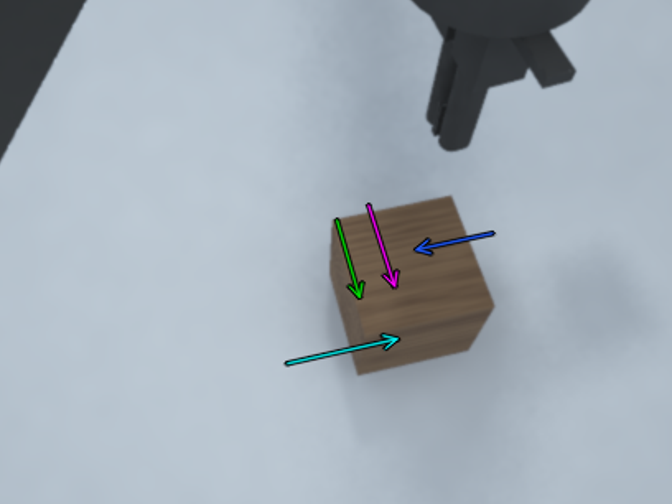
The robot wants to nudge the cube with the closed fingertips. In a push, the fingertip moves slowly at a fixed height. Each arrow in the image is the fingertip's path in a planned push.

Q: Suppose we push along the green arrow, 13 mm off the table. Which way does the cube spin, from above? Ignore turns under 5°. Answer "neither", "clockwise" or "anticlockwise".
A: anticlockwise
